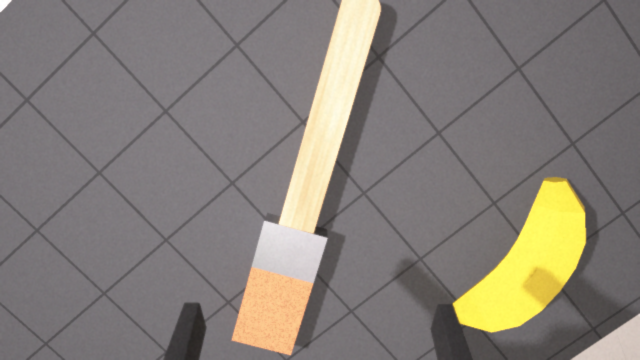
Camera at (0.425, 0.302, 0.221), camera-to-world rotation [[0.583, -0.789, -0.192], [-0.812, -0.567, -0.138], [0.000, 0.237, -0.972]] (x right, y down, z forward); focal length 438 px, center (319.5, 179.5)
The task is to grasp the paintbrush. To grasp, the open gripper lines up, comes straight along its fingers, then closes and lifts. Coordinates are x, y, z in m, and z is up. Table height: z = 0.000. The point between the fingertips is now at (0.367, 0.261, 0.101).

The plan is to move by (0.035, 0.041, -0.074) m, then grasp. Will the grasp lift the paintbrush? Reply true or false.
false
